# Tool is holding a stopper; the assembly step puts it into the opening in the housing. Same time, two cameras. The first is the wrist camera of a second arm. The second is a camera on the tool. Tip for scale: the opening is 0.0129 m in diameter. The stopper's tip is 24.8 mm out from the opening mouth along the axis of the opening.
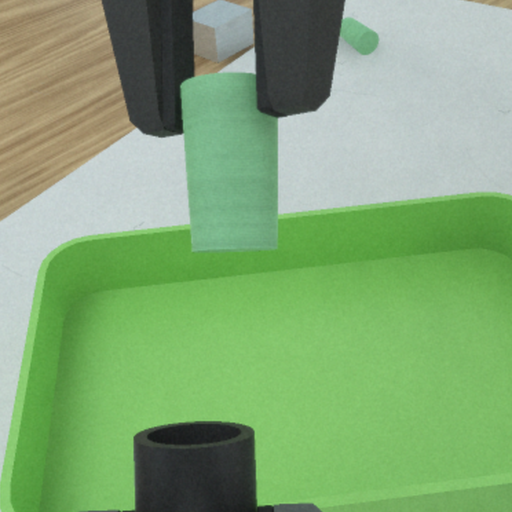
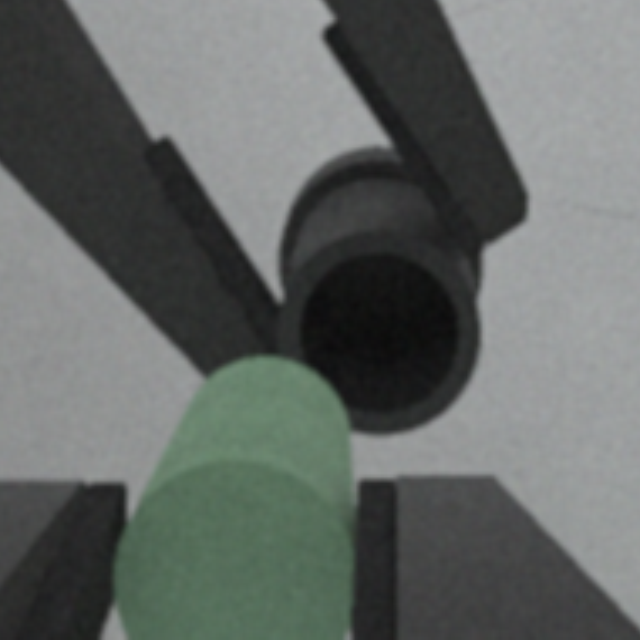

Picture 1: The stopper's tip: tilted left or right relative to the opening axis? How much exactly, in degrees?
0 deg
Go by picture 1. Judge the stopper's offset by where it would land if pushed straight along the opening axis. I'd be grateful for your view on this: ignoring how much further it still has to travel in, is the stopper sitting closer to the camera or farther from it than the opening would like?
closer
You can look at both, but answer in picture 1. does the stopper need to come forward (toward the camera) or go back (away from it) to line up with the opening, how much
back, 4 mm
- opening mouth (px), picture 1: [194, 433]
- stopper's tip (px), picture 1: [234, 250]
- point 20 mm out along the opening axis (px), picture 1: [189, 287]
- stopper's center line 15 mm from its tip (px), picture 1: [231, 138]
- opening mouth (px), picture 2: [379, 333]
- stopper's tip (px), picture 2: [265, 443]
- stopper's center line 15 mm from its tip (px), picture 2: [246, 530]
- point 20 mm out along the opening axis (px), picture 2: [377, 412]
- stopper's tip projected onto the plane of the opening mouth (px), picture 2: [287, 340]
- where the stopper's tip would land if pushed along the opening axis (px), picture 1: [241, 438]
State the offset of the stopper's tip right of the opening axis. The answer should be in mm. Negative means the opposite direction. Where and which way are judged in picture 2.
-7
